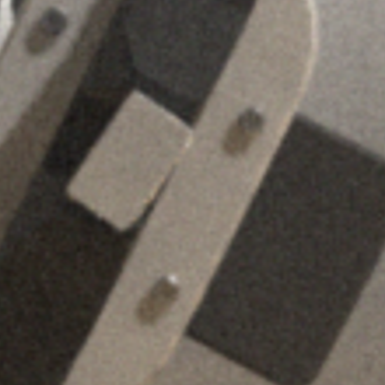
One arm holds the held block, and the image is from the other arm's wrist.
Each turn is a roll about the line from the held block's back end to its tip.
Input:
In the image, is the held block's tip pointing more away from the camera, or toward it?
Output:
toward

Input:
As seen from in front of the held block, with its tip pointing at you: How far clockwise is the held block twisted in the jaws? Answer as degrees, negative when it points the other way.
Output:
8

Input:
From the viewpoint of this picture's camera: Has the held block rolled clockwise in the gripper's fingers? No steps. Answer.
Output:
yes

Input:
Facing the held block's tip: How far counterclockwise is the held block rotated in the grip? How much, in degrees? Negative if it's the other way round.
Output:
-8
